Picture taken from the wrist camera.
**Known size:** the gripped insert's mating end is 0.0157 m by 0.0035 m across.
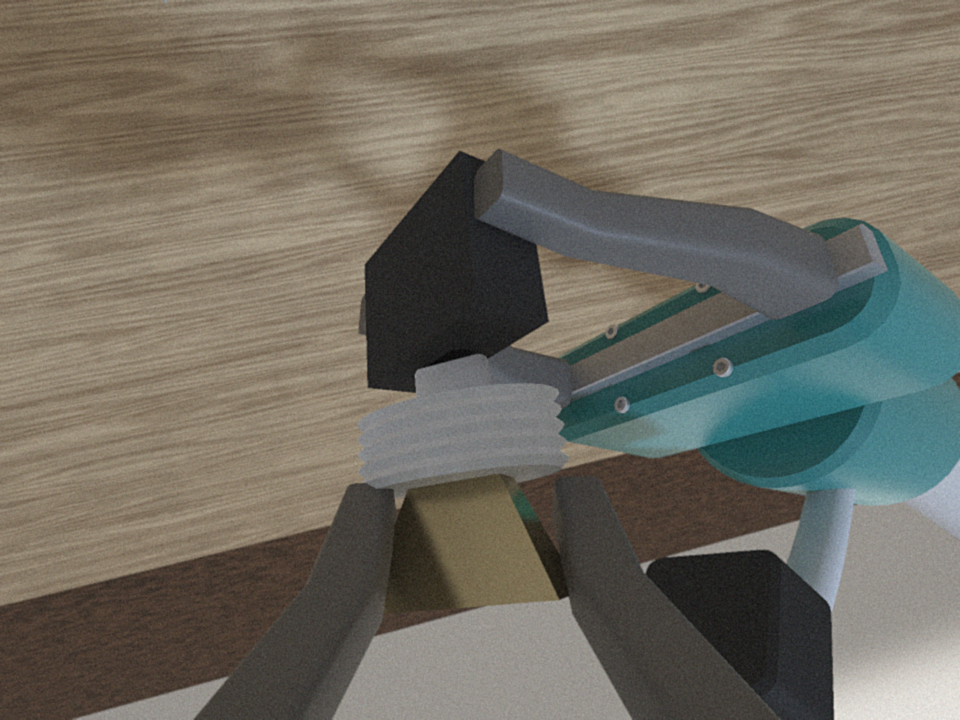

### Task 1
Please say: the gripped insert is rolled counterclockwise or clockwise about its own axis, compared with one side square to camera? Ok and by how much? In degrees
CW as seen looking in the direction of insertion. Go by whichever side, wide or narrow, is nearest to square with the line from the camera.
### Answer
25° counterclockwise
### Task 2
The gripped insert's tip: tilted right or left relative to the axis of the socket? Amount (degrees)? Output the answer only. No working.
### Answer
0°
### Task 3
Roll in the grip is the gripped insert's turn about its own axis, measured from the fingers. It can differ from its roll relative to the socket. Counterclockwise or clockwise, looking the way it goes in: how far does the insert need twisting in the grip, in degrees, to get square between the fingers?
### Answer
clockwise, 25 degrees
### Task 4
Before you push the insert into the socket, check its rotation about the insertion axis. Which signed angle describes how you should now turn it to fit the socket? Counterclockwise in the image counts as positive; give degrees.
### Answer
+31°
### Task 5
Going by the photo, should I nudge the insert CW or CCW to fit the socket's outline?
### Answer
Nudge it 31° CCW.
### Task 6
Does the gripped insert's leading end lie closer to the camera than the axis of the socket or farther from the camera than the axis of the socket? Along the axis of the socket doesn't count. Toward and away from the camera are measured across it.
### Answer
closer
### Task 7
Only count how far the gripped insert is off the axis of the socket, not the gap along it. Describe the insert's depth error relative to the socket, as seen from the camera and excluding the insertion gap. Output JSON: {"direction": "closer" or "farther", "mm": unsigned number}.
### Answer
{"direction": "closer", "mm": 4.7}
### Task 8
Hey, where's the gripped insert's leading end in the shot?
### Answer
(450, 364)
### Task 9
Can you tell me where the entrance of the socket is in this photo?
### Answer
(443, 365)
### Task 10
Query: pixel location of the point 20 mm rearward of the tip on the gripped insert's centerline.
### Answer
(459, 464)
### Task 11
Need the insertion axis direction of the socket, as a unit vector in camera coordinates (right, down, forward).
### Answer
[-0.10, -0.93, 0.36]
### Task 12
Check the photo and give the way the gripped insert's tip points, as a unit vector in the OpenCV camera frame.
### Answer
[-0.10, -0.93, 0.36]
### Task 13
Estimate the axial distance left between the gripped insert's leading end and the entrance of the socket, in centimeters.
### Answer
0.18
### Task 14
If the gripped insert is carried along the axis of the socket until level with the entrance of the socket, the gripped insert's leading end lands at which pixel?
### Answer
(449, 356)
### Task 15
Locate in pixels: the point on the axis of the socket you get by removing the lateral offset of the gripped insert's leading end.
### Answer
(443, 373)
